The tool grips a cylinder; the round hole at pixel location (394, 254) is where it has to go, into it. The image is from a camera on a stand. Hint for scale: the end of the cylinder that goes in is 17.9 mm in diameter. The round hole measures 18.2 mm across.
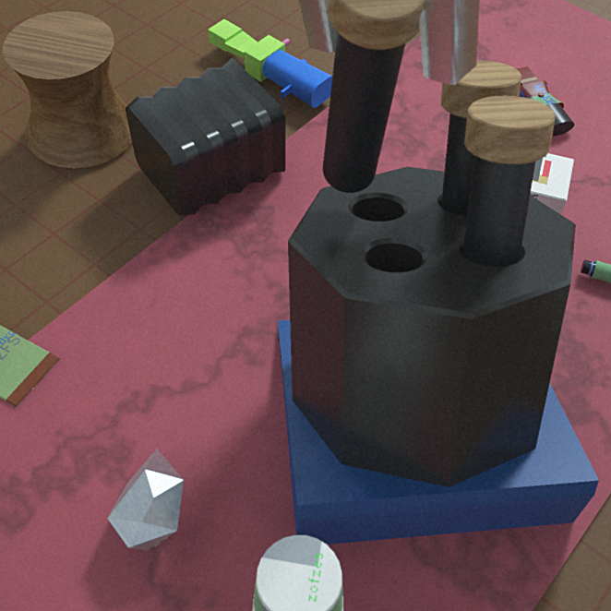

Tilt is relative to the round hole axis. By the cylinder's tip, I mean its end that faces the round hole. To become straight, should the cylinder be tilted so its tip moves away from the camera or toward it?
It should be tilted so its tip moves toward the camera.
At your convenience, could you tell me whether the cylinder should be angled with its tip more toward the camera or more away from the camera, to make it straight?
Toward
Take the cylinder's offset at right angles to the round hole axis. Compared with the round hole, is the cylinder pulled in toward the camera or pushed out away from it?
Pushed out
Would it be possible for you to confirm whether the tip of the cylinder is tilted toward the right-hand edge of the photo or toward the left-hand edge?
It is tilted toward the left-hand edge.
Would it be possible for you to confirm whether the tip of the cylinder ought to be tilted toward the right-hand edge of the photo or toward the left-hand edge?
It ought to be tilted toward the right-hand edge.
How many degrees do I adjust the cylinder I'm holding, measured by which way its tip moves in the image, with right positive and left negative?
5.2°
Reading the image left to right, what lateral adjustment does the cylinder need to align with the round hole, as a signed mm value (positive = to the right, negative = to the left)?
+15.7 mm
